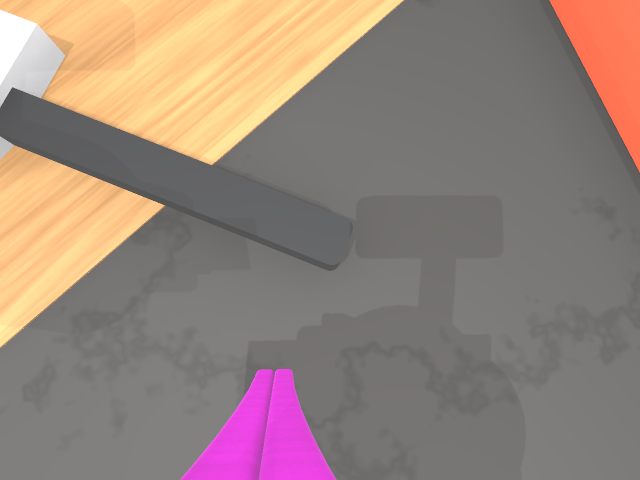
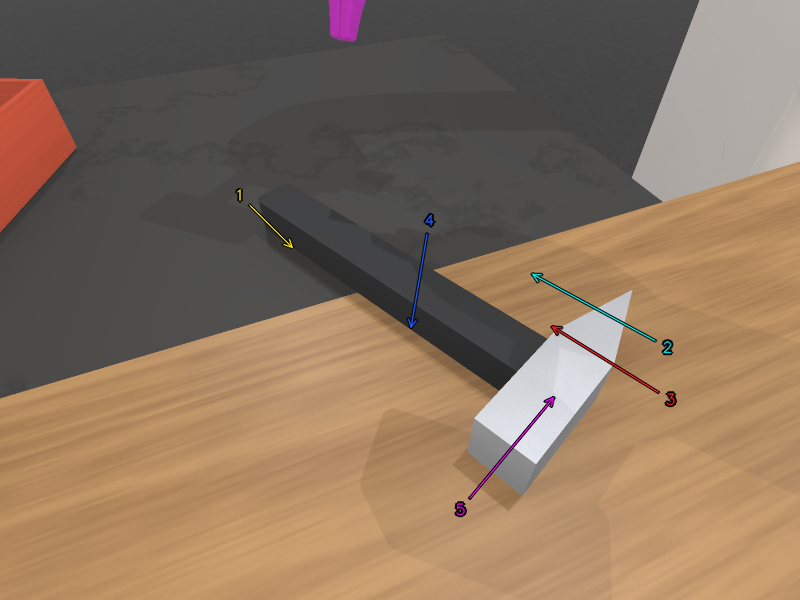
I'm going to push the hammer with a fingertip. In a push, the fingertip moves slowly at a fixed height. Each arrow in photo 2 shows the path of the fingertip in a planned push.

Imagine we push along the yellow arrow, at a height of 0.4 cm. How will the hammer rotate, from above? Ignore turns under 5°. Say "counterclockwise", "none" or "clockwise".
none

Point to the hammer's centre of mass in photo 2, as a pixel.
[534, 374]
